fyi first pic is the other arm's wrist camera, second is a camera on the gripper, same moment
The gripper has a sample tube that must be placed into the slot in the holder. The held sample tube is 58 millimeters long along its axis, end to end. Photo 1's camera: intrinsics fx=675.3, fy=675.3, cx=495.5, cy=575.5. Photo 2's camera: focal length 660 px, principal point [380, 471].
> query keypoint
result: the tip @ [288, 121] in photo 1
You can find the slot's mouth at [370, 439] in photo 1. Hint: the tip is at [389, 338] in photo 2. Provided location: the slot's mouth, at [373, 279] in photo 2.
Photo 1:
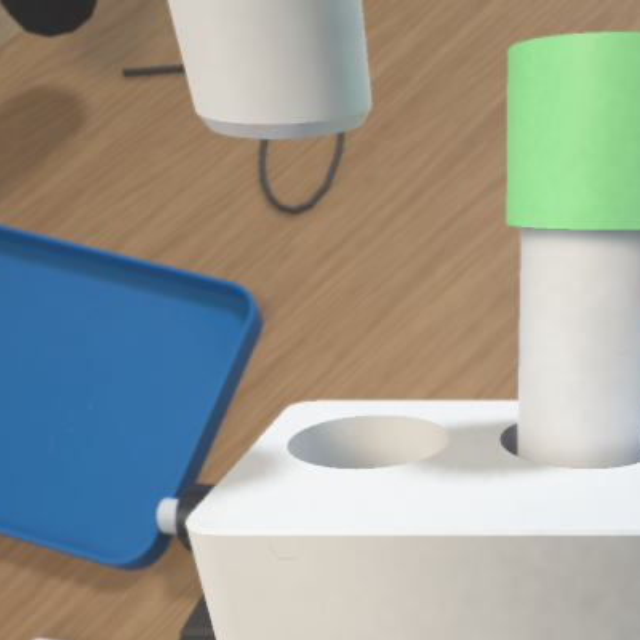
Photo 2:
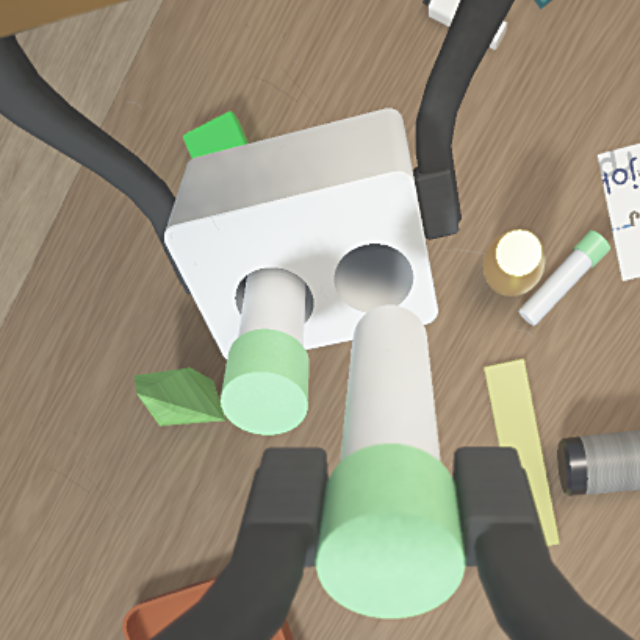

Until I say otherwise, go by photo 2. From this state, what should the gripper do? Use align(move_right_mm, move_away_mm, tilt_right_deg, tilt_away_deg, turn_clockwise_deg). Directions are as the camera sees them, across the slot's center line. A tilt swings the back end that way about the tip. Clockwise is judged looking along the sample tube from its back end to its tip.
align(-2.1, 5.5, 2, 13, 0)

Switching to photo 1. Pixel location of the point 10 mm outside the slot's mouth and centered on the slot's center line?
[360, 340]

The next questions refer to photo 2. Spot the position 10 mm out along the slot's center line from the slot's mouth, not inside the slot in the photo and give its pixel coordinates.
[376, 307]

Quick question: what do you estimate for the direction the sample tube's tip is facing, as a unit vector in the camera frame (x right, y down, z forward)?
[0.01, -0.59, 0.81]

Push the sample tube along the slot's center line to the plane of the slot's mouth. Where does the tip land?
[382, 255]

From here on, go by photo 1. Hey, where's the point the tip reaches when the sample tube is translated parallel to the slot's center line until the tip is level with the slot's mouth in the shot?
[331, 456]

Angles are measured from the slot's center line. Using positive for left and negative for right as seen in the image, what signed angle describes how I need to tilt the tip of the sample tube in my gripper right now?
2°

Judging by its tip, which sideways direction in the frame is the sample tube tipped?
Right
